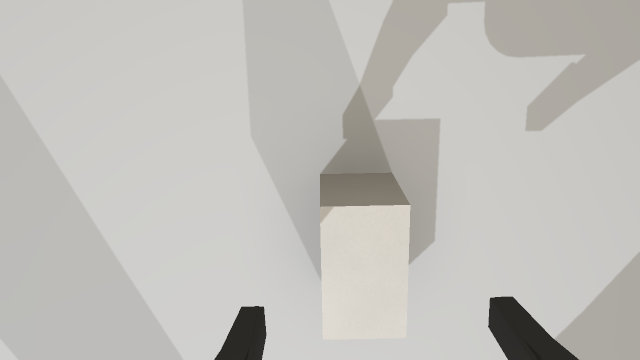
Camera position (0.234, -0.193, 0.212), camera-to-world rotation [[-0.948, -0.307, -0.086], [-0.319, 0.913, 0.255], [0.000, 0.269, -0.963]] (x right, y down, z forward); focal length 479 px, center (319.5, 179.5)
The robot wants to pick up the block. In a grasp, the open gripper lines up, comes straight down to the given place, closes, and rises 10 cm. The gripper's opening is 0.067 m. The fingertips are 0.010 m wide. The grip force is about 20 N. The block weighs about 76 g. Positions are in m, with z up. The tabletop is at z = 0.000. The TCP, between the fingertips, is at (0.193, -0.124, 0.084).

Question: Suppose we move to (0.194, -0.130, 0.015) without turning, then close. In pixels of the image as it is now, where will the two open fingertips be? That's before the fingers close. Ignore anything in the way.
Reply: (283, 222) and (436, 216)

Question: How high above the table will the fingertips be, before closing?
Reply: 0.015 m

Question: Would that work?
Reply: Yes

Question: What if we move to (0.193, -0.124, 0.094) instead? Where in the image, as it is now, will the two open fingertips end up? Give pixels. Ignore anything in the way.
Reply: (261, 339) and (500, 330)

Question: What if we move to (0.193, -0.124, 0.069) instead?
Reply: (270, 295) and (472, 287)

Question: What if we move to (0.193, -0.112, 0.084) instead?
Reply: (253, 354) and (472, 346)
